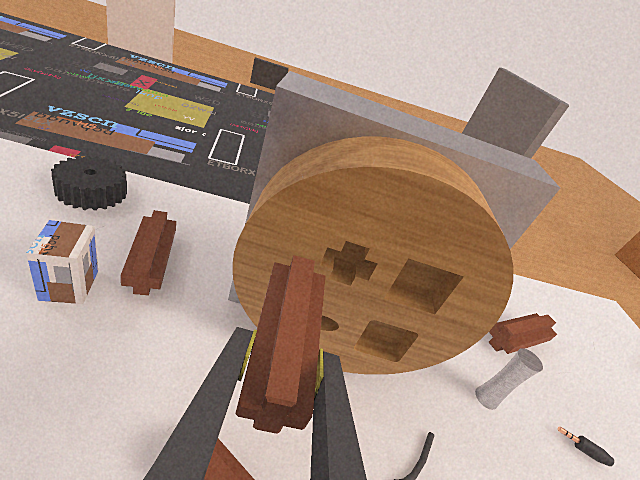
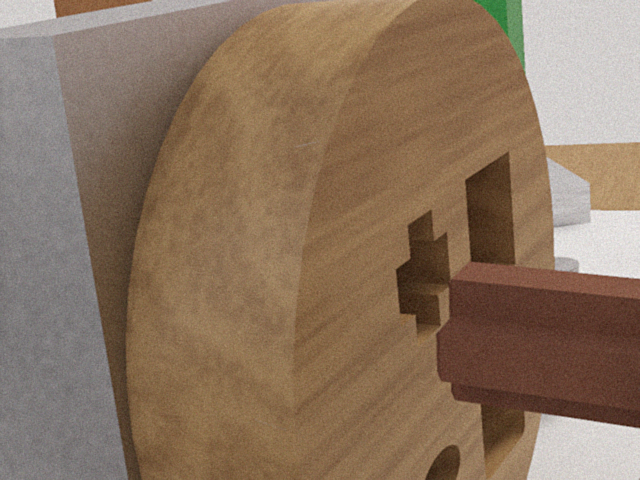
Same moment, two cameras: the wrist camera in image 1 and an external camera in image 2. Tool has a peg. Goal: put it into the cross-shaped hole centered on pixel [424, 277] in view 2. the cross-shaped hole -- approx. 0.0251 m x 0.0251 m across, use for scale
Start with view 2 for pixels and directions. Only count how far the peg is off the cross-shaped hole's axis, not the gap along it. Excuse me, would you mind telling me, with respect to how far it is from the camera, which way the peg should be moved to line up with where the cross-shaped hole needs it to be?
Farther from the camera
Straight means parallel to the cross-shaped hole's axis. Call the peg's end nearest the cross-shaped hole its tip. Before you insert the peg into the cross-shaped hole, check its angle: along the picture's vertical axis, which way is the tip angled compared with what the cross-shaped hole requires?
Up
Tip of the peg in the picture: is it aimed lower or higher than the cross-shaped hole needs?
higher
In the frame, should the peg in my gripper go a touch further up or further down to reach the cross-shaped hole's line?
up
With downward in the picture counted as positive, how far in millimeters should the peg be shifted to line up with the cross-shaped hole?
-9 mm
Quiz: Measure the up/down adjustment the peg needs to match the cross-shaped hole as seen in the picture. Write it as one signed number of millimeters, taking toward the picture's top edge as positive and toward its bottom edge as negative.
+9 mm
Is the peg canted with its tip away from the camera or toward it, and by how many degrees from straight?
Tip toward the camera, 4°
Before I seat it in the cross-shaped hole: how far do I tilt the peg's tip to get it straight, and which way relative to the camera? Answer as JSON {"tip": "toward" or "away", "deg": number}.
{"tip": "away", "deg": 4}
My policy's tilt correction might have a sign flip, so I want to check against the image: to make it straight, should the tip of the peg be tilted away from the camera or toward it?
The tip should be tilted away from the camera.
